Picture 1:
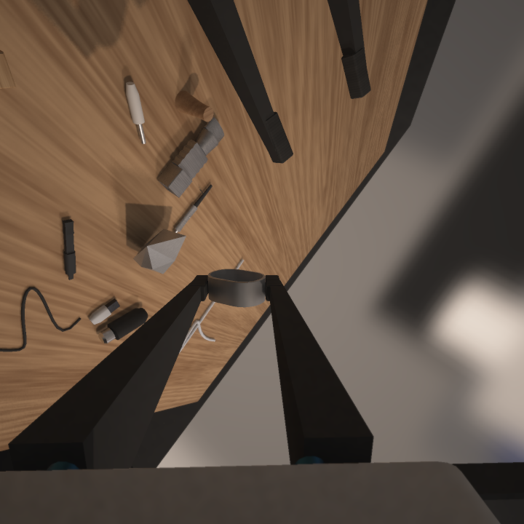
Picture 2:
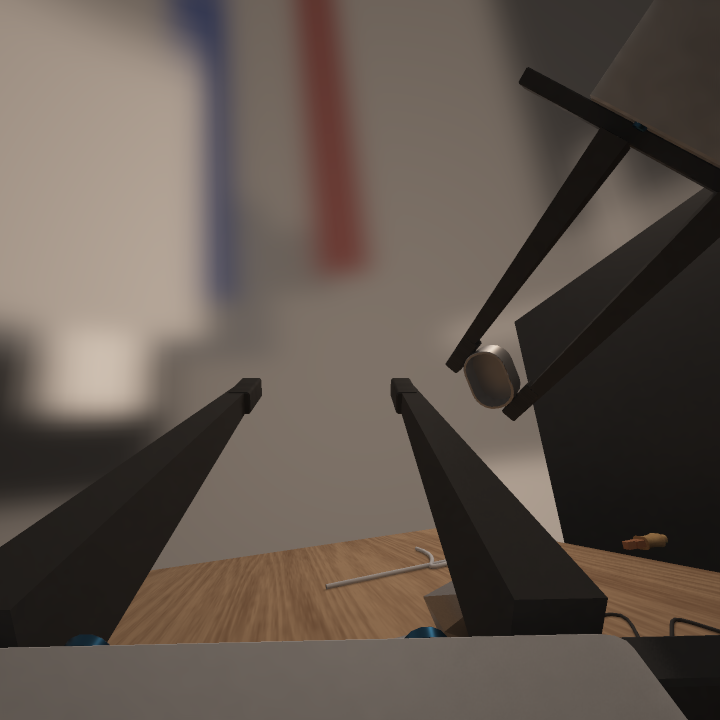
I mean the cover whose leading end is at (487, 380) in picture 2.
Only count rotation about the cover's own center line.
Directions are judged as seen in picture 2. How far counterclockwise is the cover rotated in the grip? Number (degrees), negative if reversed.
-32
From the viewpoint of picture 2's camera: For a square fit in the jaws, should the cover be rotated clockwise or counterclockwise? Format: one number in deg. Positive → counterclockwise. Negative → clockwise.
32
